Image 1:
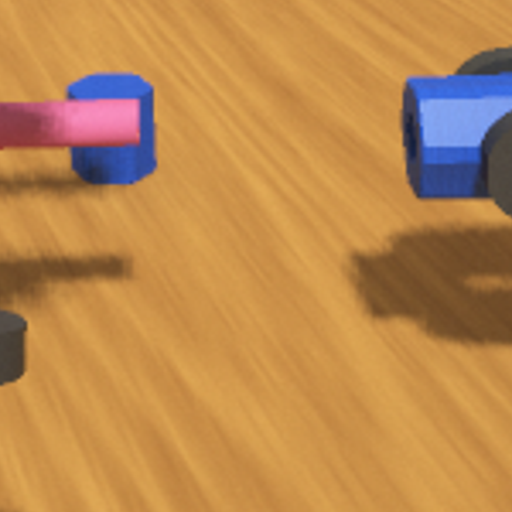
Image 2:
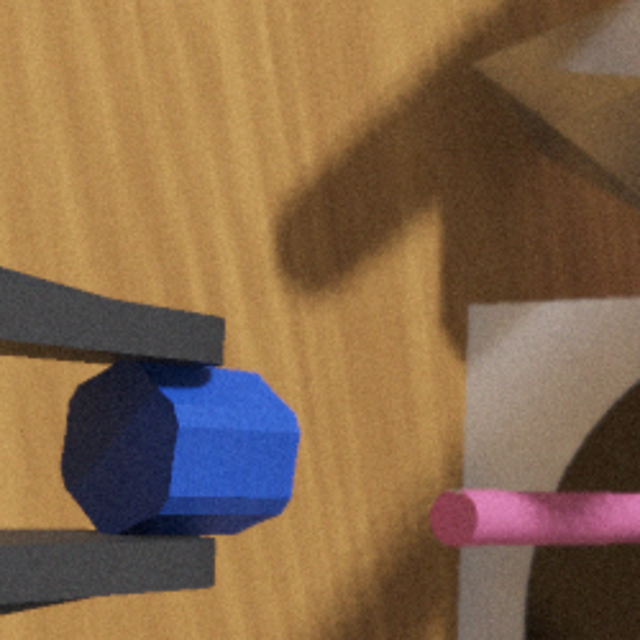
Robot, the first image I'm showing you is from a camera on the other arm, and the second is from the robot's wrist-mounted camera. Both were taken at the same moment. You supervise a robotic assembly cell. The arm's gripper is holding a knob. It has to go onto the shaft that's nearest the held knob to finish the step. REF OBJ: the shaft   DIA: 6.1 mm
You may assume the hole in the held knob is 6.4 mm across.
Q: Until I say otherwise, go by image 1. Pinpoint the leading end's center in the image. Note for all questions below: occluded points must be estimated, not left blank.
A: (411, 138)
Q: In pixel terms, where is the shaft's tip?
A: (138, 122)
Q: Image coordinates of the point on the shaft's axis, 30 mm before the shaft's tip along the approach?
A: (373, 114)
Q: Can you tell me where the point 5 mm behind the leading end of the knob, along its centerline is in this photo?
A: (452, 137)
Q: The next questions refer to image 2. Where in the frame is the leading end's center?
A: (240, 452)
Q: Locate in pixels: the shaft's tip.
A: (453, 518)
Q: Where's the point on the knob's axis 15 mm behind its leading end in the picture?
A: (124, 447)
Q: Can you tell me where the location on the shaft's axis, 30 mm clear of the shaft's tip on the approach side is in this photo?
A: (270, 517)
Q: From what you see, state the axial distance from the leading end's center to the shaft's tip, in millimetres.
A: 34 mm
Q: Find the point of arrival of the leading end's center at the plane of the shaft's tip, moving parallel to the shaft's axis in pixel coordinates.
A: (449, 462)
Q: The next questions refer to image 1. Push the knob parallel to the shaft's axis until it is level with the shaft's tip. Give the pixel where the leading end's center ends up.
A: (139, 145)
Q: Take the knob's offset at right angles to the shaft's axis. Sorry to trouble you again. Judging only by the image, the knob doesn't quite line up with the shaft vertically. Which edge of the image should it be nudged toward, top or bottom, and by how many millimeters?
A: Top, 3 mm
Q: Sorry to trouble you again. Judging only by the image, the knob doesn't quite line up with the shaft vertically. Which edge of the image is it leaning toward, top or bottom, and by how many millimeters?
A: Bottom, 3 mm
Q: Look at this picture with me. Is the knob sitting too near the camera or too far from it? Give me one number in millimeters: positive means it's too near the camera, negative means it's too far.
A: +5 mm
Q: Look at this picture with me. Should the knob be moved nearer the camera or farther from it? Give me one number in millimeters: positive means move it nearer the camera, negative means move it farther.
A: -5 mm
